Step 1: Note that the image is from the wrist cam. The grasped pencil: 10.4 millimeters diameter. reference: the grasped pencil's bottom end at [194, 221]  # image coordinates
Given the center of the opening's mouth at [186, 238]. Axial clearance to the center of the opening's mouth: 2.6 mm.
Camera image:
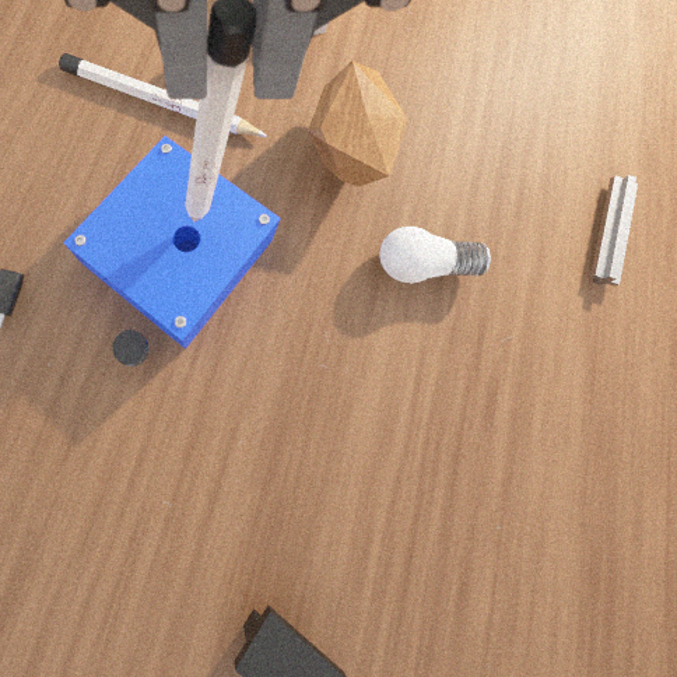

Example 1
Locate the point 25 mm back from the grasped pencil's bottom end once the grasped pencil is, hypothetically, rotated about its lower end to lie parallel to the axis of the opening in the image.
[193, 199]
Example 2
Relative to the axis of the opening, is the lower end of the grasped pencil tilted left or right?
left
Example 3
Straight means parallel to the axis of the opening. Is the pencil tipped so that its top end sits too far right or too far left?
right
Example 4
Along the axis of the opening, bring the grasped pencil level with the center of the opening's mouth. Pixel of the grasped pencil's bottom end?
[194, 223]
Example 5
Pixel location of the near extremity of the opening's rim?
[187, 251]
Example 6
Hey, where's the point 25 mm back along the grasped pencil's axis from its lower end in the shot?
[198, 199]
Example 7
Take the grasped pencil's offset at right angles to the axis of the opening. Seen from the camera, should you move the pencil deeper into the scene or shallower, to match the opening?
Shallower
